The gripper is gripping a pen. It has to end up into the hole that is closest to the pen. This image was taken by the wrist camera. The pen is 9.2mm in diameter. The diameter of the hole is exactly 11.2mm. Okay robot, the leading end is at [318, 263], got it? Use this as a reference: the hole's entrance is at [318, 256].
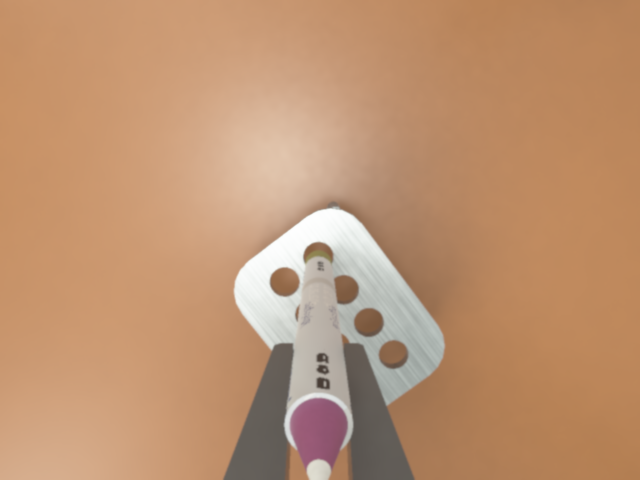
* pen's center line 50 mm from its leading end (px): [318, 296]
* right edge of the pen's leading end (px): [328, 263]
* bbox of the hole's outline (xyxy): [303, 241, 333, 271]
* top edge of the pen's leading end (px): [318, 252]
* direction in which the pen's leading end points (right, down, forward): [0.00, -0.14, 0.99]
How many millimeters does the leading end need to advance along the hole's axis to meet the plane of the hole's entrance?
Unclear from nearly end-on: probably 0 to 21 mm. A look from the side would settle it.
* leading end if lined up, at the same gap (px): [318, 260]
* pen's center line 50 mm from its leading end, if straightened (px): [318, 296]
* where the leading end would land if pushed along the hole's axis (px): [318, 259]
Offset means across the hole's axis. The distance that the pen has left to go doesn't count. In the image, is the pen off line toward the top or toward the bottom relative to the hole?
Toward the bottom
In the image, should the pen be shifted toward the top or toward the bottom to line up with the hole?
Toward the top
